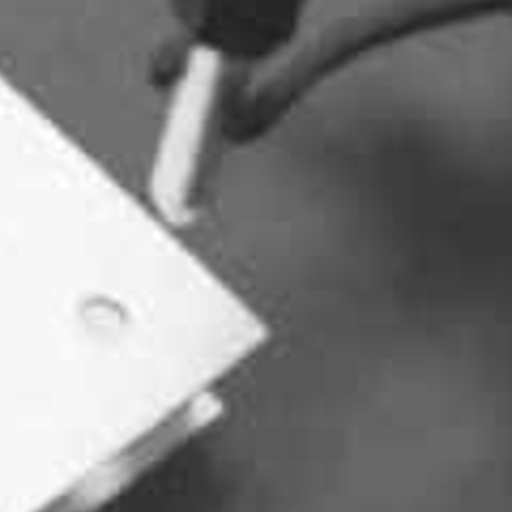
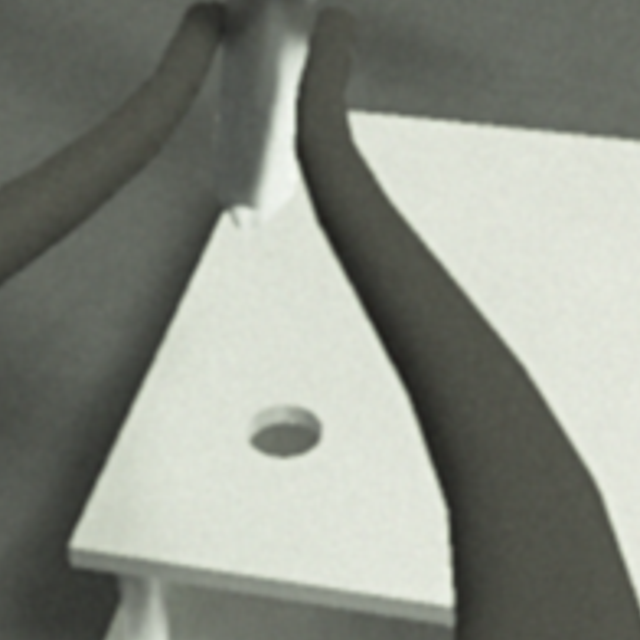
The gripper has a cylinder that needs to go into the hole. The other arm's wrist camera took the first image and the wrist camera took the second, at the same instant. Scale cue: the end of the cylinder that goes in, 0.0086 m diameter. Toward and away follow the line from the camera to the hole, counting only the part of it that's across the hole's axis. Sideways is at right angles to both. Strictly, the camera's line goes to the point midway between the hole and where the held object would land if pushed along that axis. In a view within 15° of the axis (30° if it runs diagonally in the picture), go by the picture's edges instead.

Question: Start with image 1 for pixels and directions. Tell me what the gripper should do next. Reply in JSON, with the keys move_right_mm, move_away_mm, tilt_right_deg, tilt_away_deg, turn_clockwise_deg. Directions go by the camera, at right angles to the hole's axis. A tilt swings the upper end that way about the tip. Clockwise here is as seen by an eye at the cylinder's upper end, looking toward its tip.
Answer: {"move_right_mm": -3.2, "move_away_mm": 1.6, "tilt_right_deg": 6, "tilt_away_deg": -2, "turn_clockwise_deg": 0}
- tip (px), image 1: (174, 218)
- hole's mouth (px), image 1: (102, 317)
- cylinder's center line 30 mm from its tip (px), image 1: (225, 45)
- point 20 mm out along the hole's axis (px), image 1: (141, 234)
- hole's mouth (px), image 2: (284, 431)
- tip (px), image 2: (247, 226)
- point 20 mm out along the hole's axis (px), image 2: (282, 287)
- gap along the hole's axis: 27.2 mm
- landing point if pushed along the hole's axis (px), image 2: (254, 425)
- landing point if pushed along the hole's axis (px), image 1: (118, 334)

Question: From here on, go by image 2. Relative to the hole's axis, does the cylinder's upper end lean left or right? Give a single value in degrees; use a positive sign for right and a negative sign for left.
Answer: 6

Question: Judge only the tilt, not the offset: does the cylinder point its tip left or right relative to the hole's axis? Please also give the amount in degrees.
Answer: left, 6°
